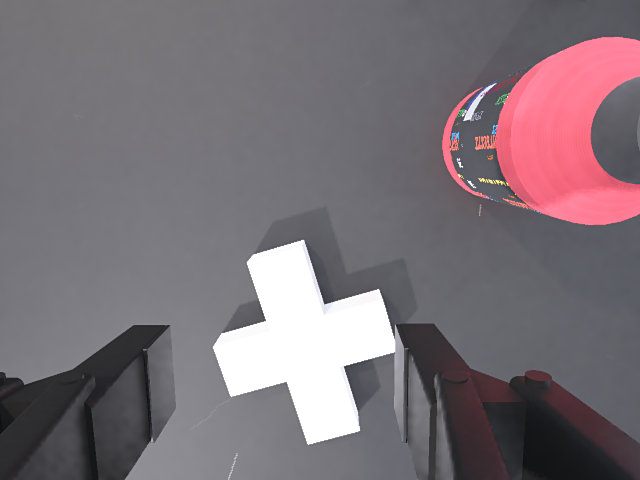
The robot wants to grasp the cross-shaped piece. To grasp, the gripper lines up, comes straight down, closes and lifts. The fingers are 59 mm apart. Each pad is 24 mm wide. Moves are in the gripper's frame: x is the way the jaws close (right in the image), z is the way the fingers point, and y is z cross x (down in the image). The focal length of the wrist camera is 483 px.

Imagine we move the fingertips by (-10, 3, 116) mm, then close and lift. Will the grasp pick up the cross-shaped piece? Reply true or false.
true

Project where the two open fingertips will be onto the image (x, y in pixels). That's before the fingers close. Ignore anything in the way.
(228, 274) and (345, 273)

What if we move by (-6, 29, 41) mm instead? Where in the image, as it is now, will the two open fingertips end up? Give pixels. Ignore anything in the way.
(197, 394) and (361, 394)

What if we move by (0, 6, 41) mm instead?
(212, 332) and (379, 331)

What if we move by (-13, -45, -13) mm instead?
(86, 203) and (347, 200)

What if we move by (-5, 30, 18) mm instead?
(183, 431) and (371, 431)
